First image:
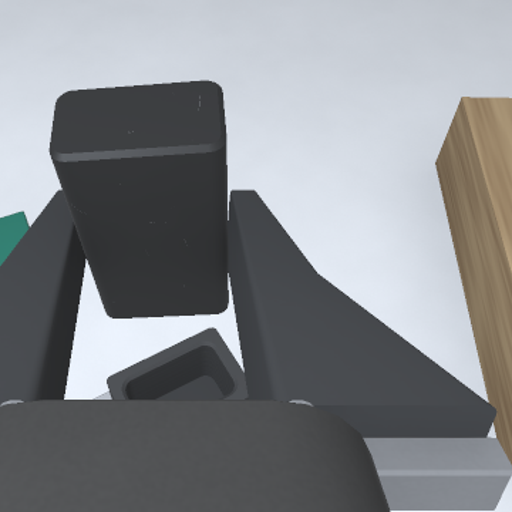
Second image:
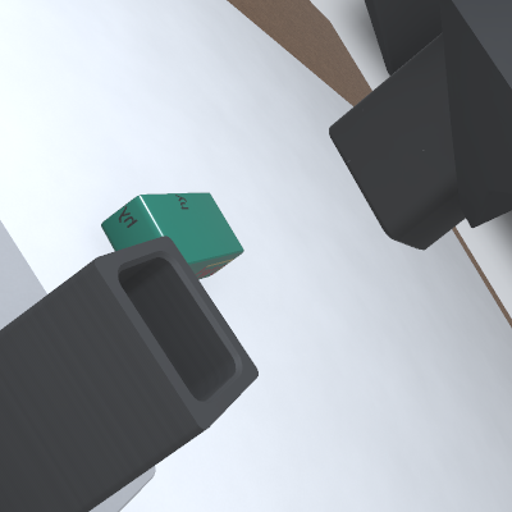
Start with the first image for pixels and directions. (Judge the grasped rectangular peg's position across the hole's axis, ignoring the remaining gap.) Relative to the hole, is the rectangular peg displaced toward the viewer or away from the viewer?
Away from the viewer
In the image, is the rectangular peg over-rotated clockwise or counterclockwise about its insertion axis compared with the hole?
clockwise
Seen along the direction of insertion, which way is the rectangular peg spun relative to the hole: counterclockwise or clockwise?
It's spun clockwise.
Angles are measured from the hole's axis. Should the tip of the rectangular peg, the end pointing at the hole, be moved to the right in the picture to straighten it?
No
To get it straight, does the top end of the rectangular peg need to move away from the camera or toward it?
Away
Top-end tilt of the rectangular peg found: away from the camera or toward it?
The top end is tilted 3° toward the camera.
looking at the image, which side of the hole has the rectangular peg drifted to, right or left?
left
